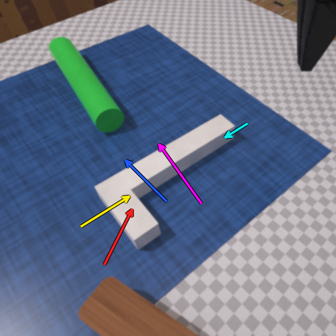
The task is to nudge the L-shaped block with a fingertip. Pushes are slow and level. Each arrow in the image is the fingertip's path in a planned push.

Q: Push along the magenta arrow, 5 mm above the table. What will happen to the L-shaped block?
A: It slides, and turns counterclockwise by about 35° (seen from above).

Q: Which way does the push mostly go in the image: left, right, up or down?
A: up

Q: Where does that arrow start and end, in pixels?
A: From [201, 202] to [159, 144]
